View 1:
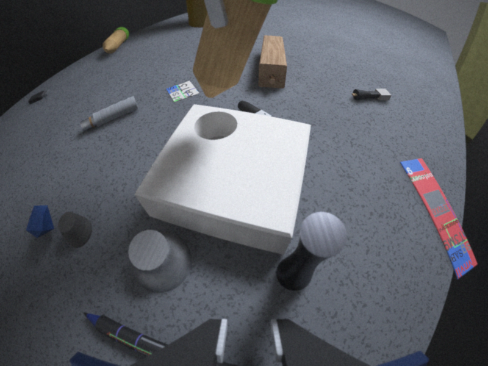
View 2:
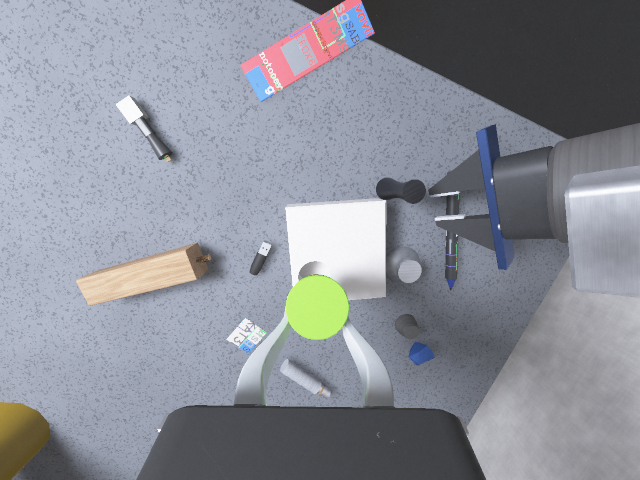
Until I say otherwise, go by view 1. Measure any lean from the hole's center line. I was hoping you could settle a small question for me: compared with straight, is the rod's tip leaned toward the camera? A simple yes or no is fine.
No
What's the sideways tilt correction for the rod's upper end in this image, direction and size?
Left, 18°
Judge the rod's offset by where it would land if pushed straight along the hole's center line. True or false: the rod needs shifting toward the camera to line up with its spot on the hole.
True
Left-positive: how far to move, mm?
-1 mm
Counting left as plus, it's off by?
1 mm
